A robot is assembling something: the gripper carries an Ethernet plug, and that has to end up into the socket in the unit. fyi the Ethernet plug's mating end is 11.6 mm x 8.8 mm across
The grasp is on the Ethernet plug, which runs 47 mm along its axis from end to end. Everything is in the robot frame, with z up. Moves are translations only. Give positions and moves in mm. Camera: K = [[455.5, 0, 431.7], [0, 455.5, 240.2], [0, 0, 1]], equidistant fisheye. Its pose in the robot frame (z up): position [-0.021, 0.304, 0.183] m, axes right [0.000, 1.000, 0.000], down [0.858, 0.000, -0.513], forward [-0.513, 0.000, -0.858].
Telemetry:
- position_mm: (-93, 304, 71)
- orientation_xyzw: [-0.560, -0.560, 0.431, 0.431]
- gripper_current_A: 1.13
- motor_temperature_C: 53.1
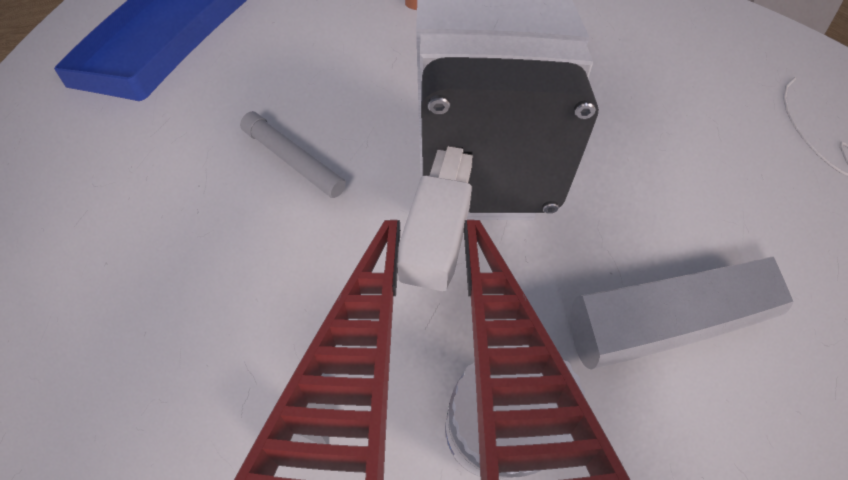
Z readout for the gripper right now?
71 mm

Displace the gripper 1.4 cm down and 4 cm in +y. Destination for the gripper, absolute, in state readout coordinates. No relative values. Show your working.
Now at (-93, 304, 71)
Move by (0, 40, -14)
x: -93 + 0 = -93
y: 304 + 40 = 344
z: 71 - 14 = 57
=> (-93, 344, 57)
